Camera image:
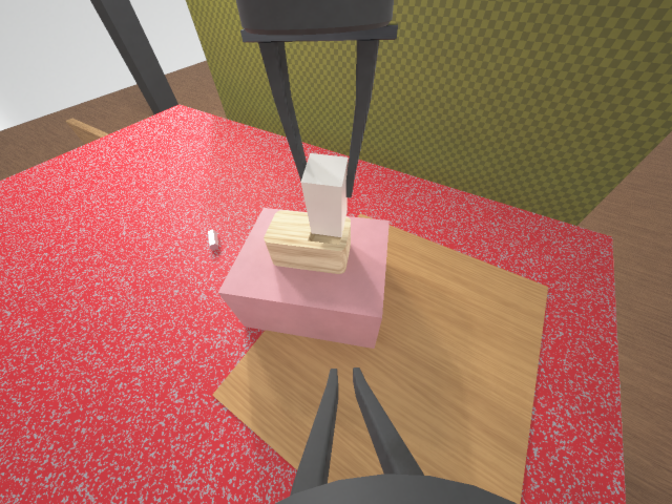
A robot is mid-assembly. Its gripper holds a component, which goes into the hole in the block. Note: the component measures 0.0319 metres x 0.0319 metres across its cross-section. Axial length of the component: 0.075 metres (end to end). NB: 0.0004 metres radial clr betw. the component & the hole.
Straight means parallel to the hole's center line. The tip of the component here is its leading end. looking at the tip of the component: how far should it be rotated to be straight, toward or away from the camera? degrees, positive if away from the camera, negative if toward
-12°
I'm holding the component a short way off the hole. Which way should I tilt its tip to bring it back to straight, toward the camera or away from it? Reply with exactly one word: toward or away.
toward
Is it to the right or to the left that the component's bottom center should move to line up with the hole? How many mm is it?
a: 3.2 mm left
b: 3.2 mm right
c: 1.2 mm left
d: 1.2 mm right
a
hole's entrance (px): (327, 231)
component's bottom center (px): (329, 222)
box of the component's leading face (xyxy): [311, 208, 346, 237]
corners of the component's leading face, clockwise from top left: (317, 208), (346, 212), (341, 237), (311, 233)
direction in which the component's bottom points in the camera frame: [0.02, 0.46, 0.89]
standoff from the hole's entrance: 10.6 mm
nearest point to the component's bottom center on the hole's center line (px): (326, 223)
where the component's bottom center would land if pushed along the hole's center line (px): (329, 229)
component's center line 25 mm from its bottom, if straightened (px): (328, 204)
